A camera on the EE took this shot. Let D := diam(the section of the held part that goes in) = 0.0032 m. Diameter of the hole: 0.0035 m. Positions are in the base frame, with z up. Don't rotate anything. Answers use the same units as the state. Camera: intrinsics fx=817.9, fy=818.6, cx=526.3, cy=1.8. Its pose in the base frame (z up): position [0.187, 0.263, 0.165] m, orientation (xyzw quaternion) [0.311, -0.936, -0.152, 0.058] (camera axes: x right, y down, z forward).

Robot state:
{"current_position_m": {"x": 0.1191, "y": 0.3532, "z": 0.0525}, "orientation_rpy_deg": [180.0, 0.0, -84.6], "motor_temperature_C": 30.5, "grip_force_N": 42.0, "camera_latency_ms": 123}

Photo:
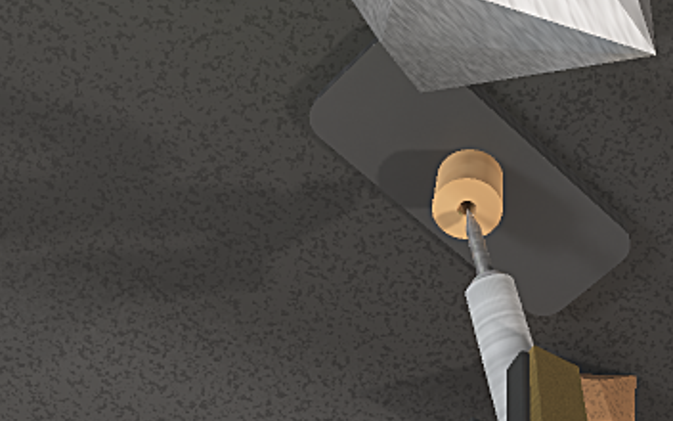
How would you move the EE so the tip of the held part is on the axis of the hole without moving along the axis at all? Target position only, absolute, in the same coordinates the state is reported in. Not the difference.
{"x": 0.1192, "y": 0.3533, "z": 0.0525}
